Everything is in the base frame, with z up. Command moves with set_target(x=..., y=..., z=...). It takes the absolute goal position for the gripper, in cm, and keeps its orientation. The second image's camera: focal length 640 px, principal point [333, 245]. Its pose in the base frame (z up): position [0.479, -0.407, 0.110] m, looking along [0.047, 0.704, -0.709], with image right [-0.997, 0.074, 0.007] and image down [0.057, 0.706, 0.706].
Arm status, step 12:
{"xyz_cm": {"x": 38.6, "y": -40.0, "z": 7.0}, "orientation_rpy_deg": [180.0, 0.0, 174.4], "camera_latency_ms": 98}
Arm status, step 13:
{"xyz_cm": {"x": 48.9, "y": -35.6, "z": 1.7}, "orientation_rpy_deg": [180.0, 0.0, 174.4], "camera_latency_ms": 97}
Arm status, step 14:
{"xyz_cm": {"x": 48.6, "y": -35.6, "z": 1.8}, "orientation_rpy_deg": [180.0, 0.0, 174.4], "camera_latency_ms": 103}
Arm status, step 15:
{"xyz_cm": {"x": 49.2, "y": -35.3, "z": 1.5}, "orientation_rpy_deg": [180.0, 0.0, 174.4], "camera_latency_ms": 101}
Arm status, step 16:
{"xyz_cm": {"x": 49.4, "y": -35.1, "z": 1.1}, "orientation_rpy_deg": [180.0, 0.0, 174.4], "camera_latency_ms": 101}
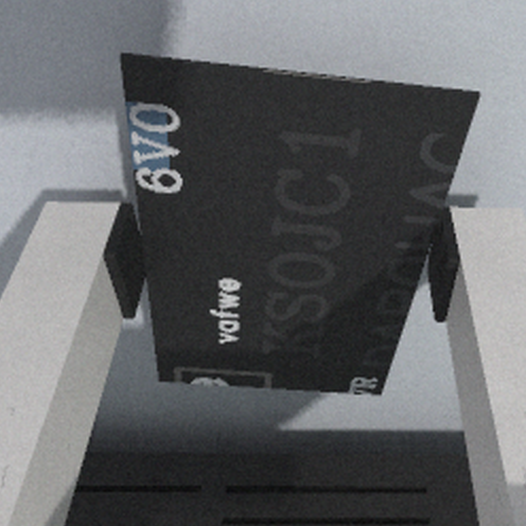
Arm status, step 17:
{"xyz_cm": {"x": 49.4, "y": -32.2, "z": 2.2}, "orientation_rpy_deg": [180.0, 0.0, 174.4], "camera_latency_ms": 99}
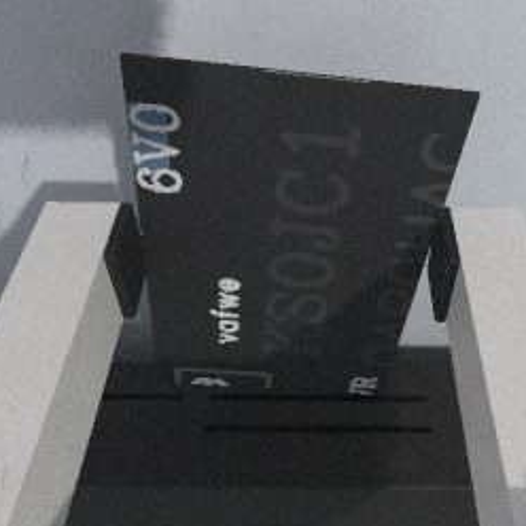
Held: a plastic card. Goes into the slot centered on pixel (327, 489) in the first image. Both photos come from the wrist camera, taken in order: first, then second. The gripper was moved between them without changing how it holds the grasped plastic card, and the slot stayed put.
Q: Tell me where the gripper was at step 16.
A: {"x": 49.4, "y": -35.1, "z": 1.1}
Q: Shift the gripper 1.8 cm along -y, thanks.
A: set_target(x=49.4, y=-34.0, z=2.2)
